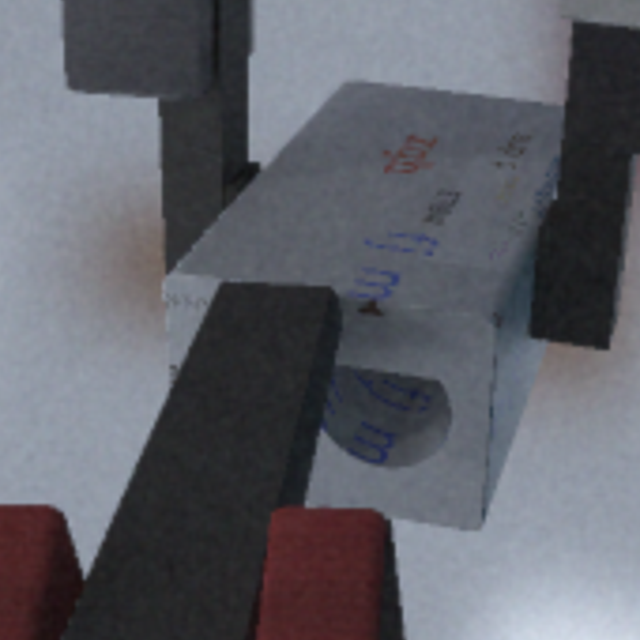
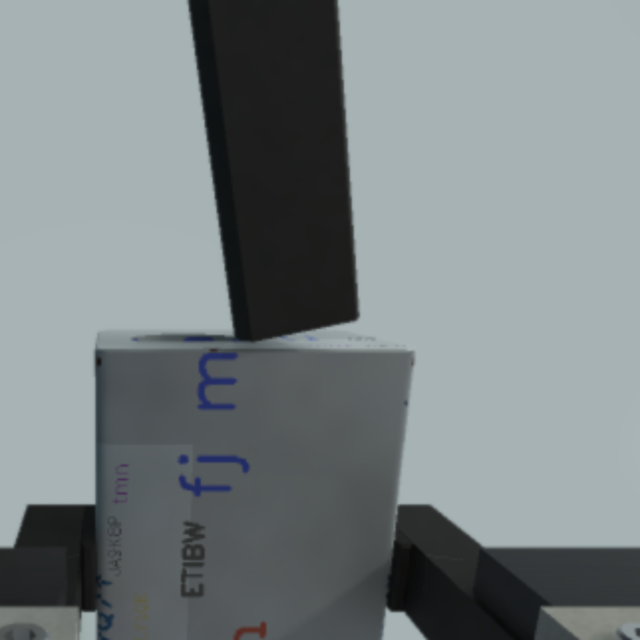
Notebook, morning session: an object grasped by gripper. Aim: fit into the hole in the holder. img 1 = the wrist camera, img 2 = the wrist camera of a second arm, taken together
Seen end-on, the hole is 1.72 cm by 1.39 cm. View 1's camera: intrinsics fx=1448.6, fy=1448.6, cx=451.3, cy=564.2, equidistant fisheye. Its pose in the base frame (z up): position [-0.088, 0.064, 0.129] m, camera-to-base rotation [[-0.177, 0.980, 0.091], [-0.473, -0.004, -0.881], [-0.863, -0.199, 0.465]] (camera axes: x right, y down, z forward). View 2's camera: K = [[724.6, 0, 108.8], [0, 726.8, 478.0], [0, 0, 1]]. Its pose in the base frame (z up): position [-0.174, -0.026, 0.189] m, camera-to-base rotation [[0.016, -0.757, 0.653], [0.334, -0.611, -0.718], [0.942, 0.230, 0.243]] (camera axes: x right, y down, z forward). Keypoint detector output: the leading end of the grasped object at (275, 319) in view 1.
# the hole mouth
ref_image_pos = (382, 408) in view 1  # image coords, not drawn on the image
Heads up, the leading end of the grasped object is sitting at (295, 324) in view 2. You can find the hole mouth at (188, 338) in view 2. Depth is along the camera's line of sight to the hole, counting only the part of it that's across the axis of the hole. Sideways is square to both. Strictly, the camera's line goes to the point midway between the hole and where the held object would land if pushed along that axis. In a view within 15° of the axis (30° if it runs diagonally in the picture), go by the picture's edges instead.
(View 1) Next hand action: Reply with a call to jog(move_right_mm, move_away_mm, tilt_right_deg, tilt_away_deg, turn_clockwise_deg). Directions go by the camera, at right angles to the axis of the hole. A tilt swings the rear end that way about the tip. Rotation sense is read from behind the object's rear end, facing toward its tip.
jog(16.4, 5.1, -7, 12, 0)
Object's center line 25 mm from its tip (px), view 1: (246, 407)
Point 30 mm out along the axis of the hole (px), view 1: (308, 554)
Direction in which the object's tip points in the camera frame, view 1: [0.01, -0.51, 0.86]
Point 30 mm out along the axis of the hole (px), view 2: (195, 111)
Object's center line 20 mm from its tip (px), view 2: (277, 158)
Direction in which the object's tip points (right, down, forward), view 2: [0.20, 0.90, 0.39]
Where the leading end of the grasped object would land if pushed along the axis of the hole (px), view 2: (293, 347)
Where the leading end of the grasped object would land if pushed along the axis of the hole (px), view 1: (283, 308)

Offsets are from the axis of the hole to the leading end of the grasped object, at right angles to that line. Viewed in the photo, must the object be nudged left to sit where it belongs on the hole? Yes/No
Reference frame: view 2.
Yes

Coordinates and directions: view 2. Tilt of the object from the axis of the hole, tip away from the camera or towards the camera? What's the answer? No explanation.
Away
